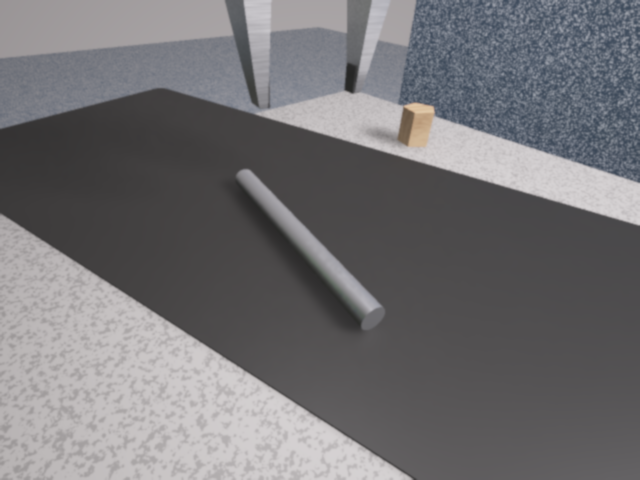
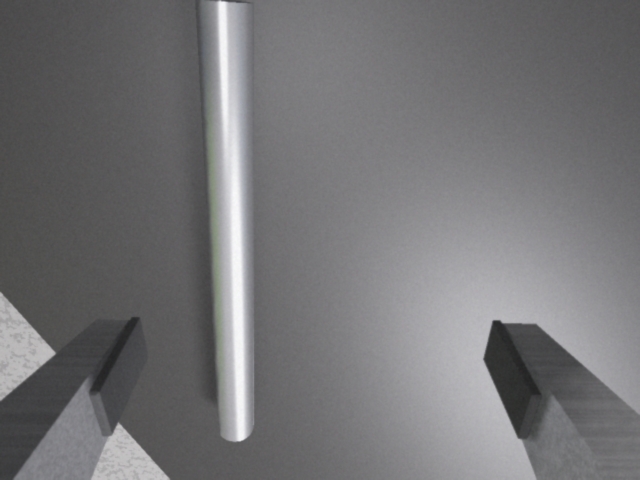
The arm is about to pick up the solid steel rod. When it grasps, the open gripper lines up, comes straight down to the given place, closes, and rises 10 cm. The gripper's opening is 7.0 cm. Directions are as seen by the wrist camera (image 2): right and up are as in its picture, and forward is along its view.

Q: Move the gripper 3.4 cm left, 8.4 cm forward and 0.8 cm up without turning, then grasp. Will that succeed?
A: No.

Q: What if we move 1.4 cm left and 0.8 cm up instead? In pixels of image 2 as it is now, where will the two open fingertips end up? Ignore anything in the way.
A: [77, 295] and [418, 298]

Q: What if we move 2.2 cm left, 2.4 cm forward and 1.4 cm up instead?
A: [95, 263] and [366, 266]

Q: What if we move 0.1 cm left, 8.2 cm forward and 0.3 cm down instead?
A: [224, 299] and [405, 301]

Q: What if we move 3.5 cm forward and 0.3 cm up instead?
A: [192, 298] and [441, 300]

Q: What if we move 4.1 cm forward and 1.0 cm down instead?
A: [198, 340] and [436, 342]

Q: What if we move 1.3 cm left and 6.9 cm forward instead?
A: [181, 295] and [379, 297]

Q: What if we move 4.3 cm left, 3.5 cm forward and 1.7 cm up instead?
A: [39, 250] and [287, 252]
